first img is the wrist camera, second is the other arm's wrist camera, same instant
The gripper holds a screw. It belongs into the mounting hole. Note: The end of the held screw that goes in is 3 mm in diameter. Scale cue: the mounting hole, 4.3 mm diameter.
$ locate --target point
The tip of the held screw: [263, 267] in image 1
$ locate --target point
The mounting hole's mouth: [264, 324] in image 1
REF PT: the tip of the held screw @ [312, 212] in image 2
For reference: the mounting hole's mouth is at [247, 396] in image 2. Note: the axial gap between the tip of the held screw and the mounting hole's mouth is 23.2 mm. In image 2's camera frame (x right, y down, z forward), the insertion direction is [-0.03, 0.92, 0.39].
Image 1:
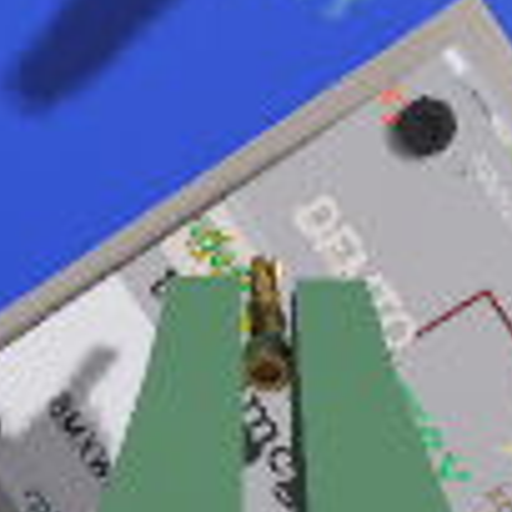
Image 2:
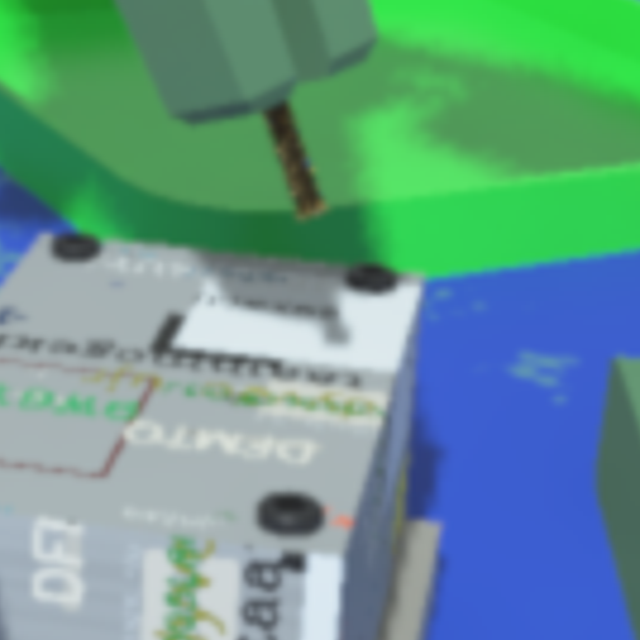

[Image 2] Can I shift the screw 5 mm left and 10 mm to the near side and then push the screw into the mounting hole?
Not yet. That move goes the wrong way. Swing the screw's back end 23° right and 8° to the near side, pivoting on its tip. Move the screw 5 mm left and 10 mm to the far side. Then push it straight in.
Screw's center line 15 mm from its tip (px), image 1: [265, 353]
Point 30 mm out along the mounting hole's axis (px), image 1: [212, 385]
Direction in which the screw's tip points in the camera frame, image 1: [0.03, -0.52, 0.85]
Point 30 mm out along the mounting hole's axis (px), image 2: [264, 110]
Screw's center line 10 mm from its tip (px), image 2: [277, 111]
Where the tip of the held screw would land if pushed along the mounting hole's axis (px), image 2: [296, 438]
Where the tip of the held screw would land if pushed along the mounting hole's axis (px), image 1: [298, 233]

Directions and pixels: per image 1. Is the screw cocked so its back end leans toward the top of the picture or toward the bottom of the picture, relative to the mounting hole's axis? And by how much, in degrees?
Down, 21°

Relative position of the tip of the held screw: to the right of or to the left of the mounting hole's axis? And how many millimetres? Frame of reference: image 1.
Right, 4 mm

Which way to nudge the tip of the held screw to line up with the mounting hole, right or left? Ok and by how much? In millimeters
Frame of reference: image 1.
Left, 4 mm
